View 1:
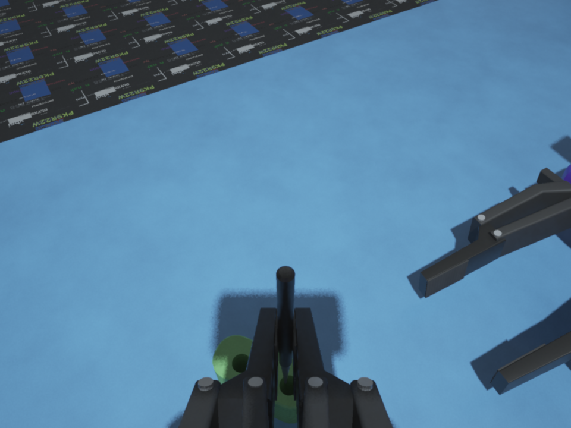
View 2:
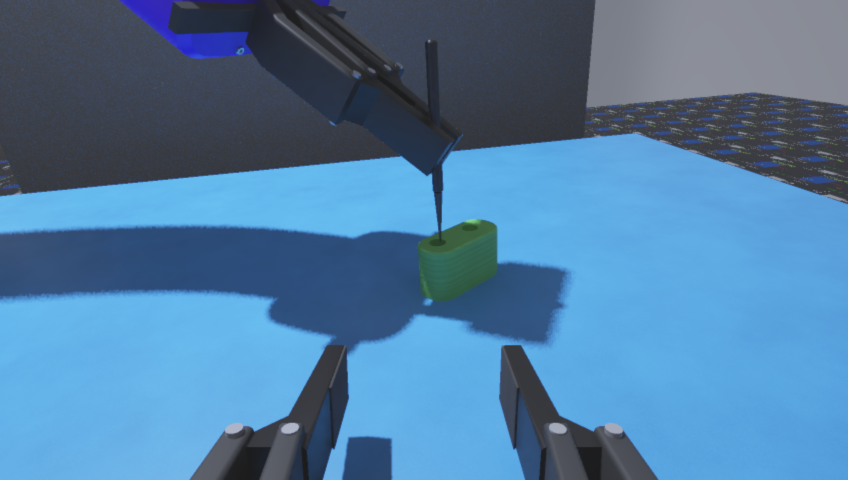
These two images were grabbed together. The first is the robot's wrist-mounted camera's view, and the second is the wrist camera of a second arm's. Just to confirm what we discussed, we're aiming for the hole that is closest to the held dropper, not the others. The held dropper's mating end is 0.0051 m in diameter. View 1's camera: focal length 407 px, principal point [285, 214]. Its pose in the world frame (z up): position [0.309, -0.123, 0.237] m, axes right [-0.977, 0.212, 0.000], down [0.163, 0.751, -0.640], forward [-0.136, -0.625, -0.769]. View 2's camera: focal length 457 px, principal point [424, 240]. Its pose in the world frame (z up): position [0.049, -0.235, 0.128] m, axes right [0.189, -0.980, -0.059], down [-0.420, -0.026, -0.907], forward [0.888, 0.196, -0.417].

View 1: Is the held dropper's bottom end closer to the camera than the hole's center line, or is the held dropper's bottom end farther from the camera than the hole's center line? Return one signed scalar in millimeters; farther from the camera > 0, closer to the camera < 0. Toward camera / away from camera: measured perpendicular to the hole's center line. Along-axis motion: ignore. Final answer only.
1.2
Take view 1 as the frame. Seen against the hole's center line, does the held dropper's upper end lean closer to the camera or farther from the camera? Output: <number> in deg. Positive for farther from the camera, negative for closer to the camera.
0
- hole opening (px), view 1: [289, 385]
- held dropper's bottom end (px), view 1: [285, 382]
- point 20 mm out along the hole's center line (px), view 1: [289, 372]
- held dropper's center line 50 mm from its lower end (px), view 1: [285, 346]
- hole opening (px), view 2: [437, 242]
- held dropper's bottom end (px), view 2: [440, 241]
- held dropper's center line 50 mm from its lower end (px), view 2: [436, 159]
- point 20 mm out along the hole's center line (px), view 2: [435, 211]
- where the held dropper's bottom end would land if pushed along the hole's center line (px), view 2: [440, 241]
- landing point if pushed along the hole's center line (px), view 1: [285, 383]
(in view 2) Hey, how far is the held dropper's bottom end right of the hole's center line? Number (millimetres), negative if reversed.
1.8
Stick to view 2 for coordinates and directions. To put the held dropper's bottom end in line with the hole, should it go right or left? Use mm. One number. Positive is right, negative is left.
-1.8
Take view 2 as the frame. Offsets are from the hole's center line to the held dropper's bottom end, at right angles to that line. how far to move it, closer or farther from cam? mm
closer, 1.3 mm
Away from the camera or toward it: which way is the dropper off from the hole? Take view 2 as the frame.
away
